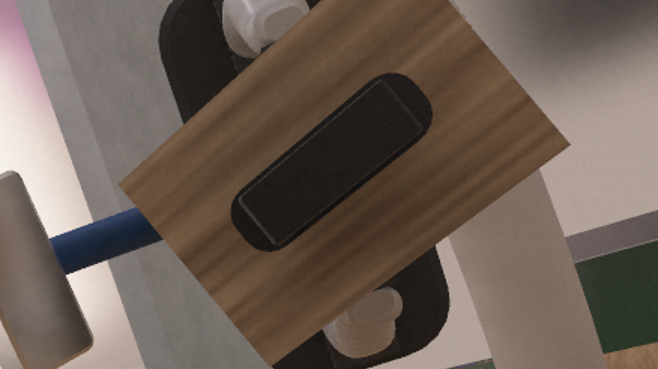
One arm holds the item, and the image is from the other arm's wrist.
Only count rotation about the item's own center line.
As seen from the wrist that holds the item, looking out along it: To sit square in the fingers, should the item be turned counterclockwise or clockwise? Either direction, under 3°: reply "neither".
Counterclockwise
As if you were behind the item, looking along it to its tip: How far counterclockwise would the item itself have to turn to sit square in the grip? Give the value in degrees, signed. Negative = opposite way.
20.3
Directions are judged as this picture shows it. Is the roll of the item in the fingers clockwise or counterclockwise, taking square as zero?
Counterclockwise
